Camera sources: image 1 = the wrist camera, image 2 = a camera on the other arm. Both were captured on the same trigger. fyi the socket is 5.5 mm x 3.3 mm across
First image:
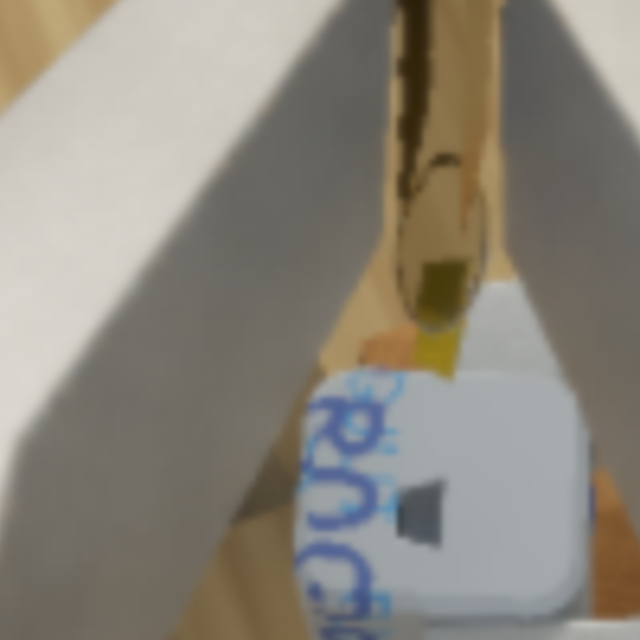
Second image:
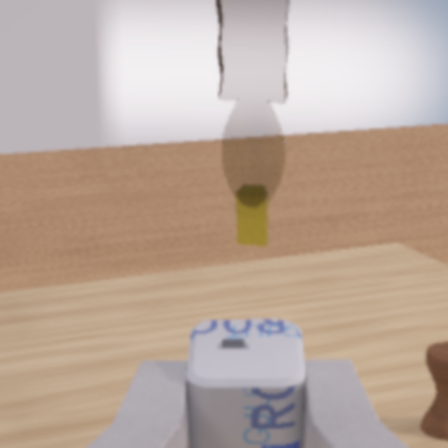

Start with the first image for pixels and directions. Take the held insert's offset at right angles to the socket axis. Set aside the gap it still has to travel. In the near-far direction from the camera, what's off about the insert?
It's too far from the camera.
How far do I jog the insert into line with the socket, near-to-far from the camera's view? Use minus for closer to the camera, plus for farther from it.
-3.1 mm
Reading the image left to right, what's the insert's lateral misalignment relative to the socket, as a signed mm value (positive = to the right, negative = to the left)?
+3.1 mm
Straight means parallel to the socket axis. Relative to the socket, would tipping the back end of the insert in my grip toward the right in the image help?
No
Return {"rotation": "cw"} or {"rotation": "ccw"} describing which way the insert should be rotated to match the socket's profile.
{"rotation": "ccw"}
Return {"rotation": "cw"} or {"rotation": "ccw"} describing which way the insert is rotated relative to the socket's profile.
{"rotation": "cw"}
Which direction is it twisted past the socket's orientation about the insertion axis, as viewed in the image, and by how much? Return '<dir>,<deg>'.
clockwise,8.5
